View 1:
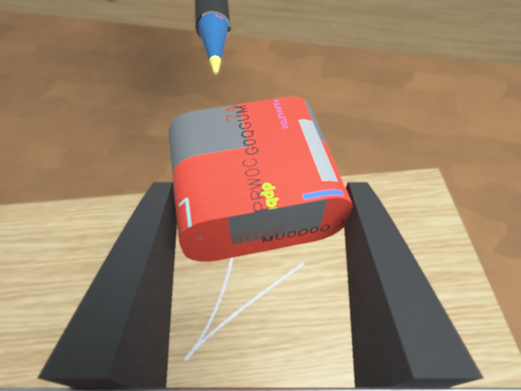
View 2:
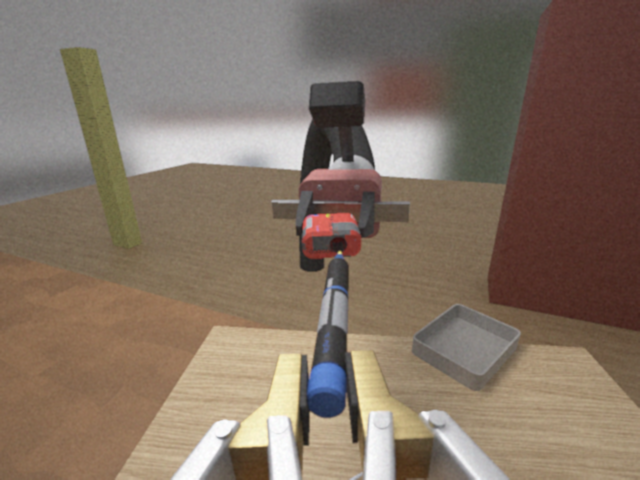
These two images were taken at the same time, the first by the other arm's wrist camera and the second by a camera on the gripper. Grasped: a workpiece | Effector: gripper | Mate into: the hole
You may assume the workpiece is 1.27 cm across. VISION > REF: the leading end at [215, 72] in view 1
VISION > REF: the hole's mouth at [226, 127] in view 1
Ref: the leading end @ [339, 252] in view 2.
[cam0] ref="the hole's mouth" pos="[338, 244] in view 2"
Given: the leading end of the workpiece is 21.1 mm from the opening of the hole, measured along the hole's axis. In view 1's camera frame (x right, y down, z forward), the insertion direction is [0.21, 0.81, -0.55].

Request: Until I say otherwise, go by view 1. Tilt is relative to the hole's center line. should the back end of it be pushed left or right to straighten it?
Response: left

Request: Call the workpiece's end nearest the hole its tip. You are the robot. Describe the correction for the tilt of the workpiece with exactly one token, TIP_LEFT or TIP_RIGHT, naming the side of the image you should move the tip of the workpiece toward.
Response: TIP_RIGHT

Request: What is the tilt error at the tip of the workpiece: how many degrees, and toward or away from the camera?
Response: 4° away from the camera

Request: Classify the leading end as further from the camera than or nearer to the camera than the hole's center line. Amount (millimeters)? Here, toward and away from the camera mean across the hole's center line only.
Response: 4 mm nearer
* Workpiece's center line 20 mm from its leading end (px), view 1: [213, 34]
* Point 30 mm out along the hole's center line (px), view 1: [212, 67]
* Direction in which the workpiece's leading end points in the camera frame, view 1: [0.10, 0.86, -0.50]
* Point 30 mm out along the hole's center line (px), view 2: [341, 264]
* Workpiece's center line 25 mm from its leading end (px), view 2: [338, 268]
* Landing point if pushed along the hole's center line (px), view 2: [337, 239]
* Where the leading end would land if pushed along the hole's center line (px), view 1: [225, 116]
